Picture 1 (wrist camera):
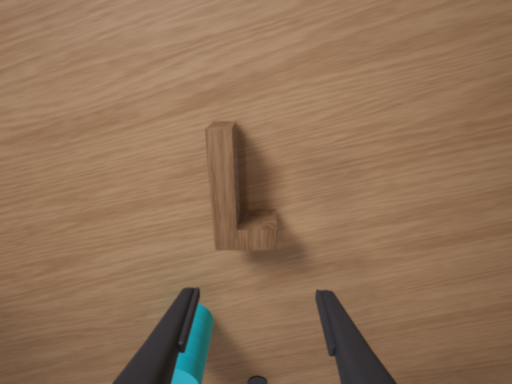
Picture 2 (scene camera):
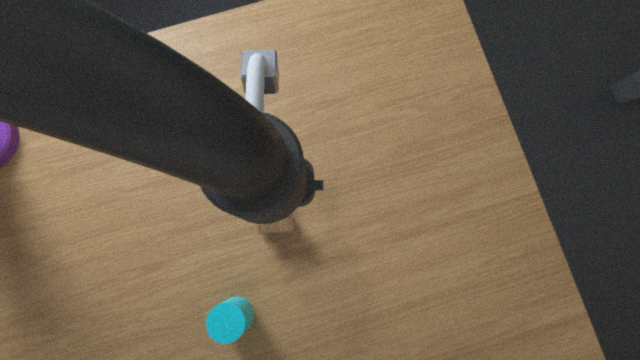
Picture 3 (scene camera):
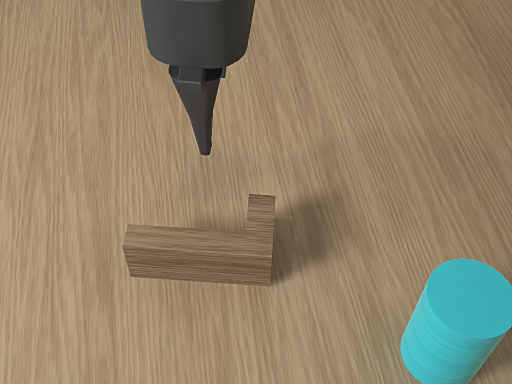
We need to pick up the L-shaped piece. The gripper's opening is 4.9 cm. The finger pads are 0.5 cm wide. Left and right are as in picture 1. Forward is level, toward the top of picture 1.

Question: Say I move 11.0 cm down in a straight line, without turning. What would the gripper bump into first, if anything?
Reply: The L-shaped piece
